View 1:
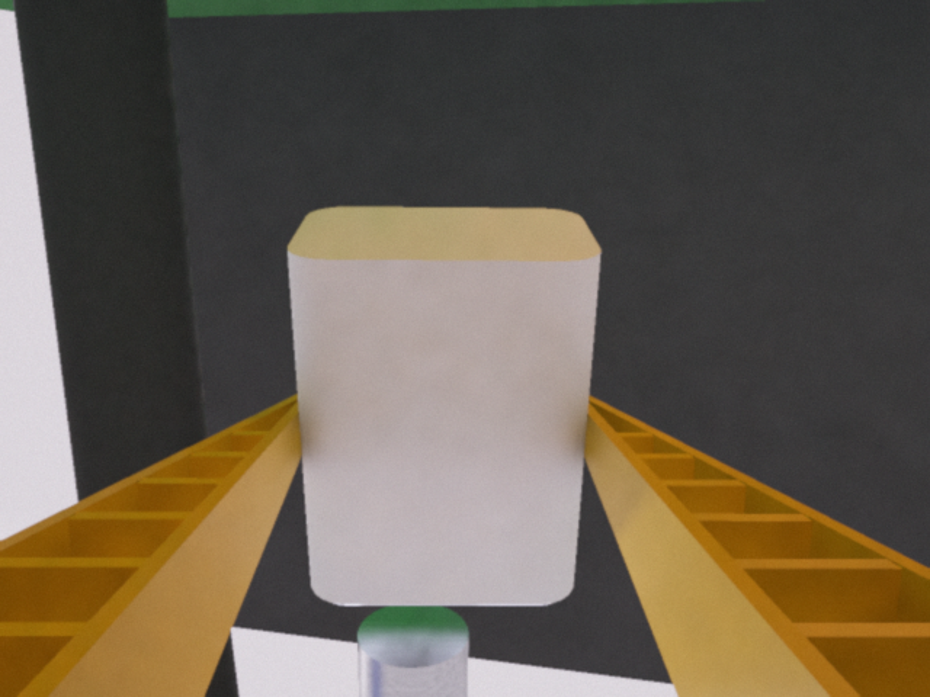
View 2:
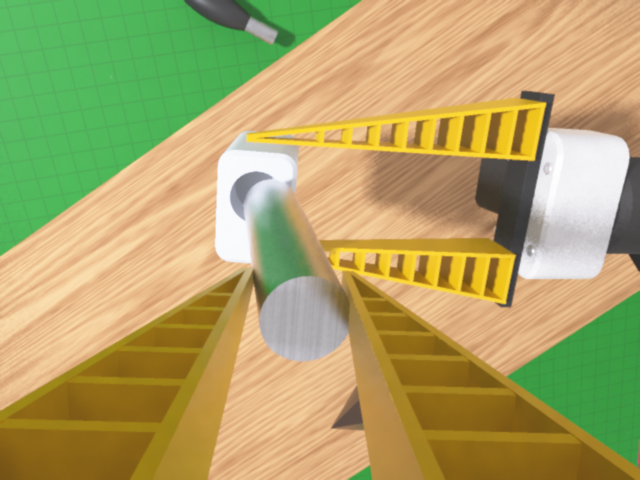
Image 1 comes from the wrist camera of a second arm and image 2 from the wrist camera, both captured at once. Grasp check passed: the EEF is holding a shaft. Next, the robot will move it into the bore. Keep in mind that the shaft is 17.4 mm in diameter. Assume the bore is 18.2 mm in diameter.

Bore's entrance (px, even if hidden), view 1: [415, 556]
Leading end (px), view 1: [413, 632]
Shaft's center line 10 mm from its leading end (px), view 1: [413, 687]
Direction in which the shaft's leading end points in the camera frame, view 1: [0.01, -0.96, -0.27]
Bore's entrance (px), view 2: [256, 198]
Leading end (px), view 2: [271, 206]
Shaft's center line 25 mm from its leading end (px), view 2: [278, 229]
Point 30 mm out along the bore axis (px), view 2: [248, 222]
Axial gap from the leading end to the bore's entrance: 10.4 mm
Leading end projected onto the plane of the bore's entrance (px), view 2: [272, 198]
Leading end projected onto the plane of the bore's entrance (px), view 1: [412, 579]

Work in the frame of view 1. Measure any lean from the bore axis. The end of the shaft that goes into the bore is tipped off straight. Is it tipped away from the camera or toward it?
away

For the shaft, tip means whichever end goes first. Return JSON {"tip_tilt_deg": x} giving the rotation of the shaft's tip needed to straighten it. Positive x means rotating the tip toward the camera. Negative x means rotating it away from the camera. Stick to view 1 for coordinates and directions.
{"tip_tilt_deg": 8}

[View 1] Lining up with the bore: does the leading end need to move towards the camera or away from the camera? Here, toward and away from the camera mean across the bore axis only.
Away

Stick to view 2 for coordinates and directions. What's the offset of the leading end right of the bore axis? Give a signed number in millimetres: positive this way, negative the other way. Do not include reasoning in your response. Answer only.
5.4

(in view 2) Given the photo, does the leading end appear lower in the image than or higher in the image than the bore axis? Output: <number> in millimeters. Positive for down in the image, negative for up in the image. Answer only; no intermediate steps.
0.2
